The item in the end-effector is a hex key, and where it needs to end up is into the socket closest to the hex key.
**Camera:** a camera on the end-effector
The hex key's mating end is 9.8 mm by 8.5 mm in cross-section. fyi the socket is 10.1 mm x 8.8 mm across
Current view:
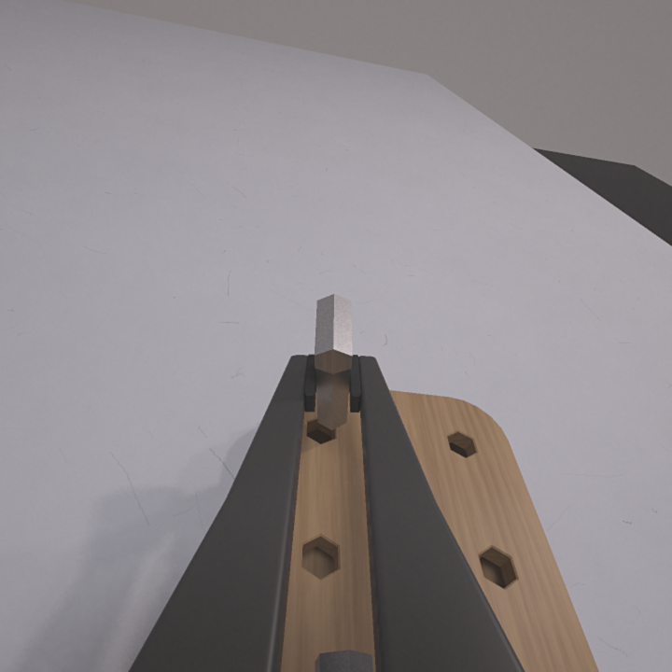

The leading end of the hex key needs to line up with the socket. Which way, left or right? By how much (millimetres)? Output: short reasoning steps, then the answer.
Bottom at (332, 416), socket at (321, 429)
Gap along the axis ≈ 7.1 mm
Pushed straight in, it lands at (328, 430)
Its miss has a component of 7.0 px right
Scale that way ≈ 3.27 px/mm
Offset = 7.0 / 3.27 = 2.1 mm
Answer: 2.1 mm left

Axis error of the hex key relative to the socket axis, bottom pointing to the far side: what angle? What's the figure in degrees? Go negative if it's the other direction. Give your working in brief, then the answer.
Bottom at (332, 416)
30 mm back along its center line: (333, 356)
If it were straight, that would be at (354, 340)
The difference has a component of 17.3 px to the near side
At about 2.63 px/mm, that's 17.3 / 2.63 = 6.6 mm
Its top leans asin(6.6 / 30) = 13° that way, so its bottom points to the far side
Answer: +13

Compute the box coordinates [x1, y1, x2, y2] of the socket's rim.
[306, 417, 335, 442]

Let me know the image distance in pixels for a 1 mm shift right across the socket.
3.3

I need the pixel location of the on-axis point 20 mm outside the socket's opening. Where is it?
(333, 385)

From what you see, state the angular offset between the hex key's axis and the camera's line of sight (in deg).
28

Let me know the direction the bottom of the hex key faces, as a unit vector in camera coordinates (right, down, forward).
[-0.01, 0.63, 0.78]

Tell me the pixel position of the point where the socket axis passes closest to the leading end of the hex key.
(325, 415)
